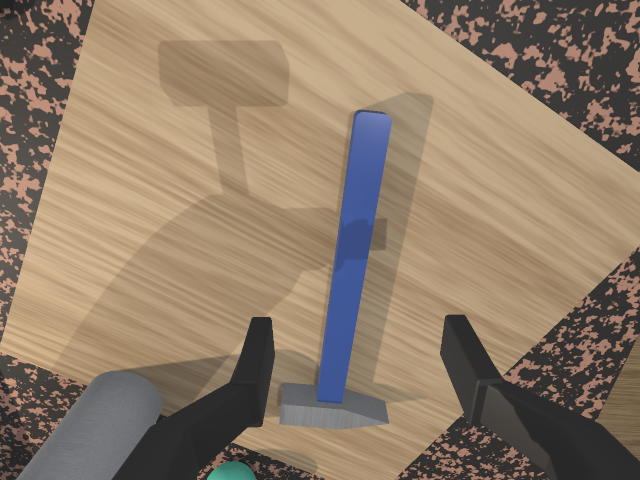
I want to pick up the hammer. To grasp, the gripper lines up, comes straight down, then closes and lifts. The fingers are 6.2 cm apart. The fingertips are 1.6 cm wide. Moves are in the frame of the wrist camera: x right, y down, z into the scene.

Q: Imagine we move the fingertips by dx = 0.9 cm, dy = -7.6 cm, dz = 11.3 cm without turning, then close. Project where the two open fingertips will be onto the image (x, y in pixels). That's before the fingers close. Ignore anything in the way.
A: [307, 181] and [398, 179]

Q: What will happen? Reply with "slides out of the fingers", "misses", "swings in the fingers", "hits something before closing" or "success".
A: swings in the fingers
